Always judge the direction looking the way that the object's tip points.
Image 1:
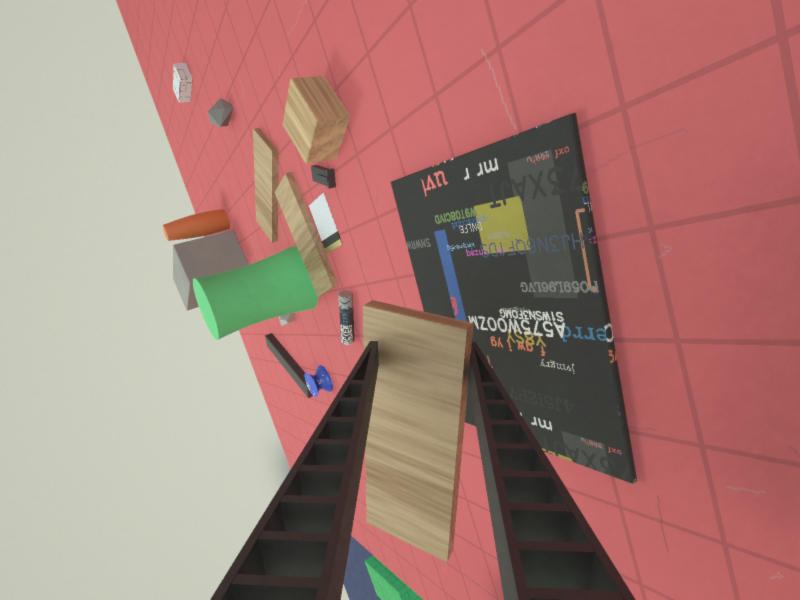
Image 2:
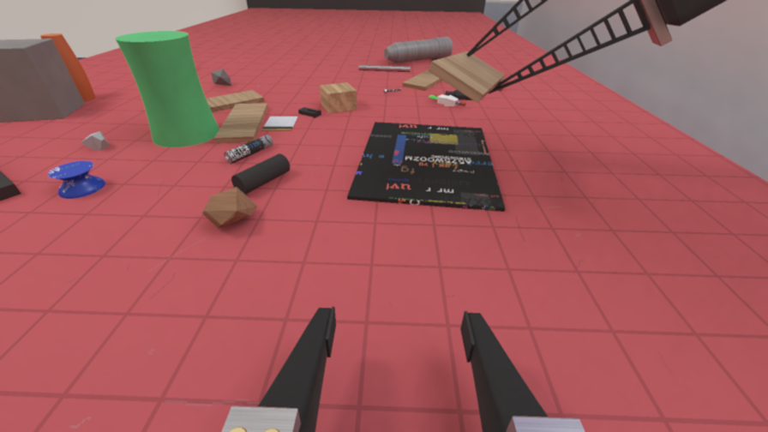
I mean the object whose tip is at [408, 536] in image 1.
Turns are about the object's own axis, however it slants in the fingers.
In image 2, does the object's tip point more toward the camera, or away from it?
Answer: Toward
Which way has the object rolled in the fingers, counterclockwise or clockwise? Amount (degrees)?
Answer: 26 deg clockwise
